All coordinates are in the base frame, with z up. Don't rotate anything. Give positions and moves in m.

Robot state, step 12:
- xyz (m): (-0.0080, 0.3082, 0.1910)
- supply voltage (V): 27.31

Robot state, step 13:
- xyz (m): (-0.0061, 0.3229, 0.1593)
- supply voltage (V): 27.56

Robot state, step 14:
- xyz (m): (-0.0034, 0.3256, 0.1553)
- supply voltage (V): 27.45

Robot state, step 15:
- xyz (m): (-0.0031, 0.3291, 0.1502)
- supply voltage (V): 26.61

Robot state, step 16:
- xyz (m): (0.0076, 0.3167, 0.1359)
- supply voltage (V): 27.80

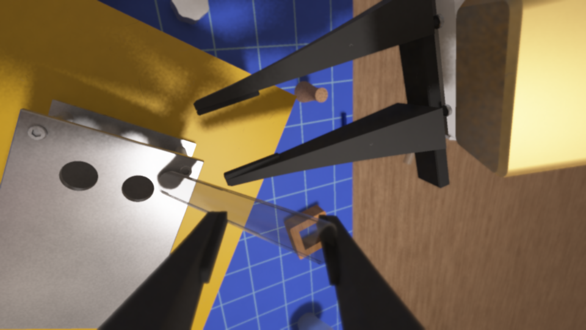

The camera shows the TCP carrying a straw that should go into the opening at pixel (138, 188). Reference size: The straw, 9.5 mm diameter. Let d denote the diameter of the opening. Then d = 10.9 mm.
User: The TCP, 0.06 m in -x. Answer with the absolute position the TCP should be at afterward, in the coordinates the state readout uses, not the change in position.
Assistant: (-0.0524, 0.3167, 0.1359)
